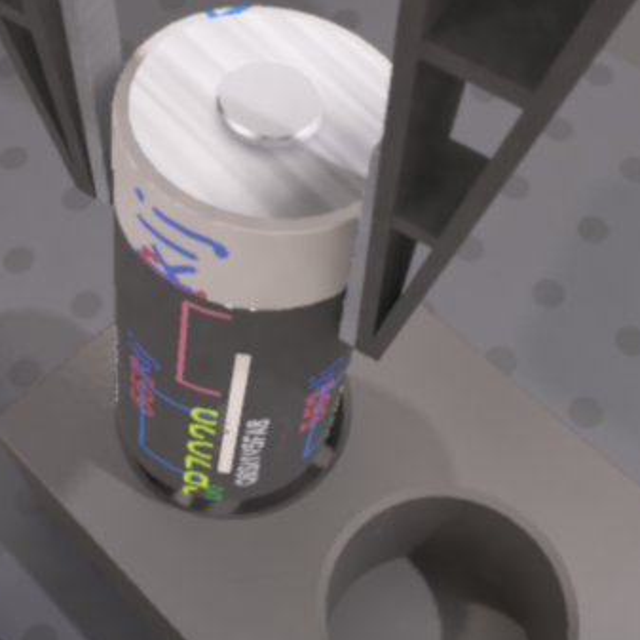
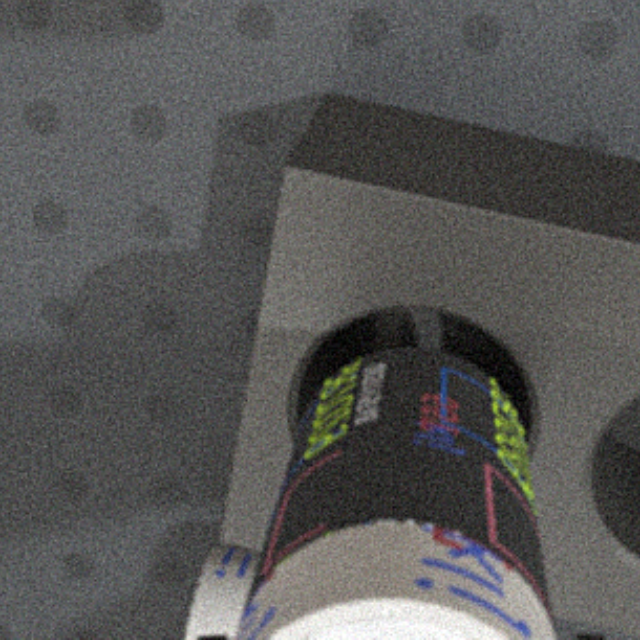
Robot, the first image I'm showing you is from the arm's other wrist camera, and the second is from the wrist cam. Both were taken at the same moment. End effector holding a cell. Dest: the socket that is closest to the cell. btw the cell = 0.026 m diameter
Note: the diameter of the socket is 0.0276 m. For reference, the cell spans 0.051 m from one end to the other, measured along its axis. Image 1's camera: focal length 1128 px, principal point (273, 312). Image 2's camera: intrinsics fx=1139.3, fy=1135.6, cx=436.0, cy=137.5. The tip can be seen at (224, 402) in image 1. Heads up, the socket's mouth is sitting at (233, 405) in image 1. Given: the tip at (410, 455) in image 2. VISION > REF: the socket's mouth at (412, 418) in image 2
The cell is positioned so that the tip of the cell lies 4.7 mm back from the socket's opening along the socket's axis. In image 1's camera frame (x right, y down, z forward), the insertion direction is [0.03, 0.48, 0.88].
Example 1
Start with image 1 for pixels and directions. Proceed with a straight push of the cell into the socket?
No. Tilt the cell's tail end 9 deg to the left and 4 deg nearer to the camera, pivoting on its tip. Move the cell 1.1 mm to the right and 1.5 mm further from the camera. Then slide it straight in.
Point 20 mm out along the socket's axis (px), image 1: (222, 330)
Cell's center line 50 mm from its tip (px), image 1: (268, 109)
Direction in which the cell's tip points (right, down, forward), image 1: [-0.11, 0.56, 0.82]
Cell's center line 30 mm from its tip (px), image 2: (400, 608)
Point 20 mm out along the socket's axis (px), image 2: (393, 528)
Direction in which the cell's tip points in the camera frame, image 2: [0.01, -0.17, 0.99]
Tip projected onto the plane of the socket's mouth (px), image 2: (414, 432)
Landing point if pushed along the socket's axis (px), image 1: (226, 417)
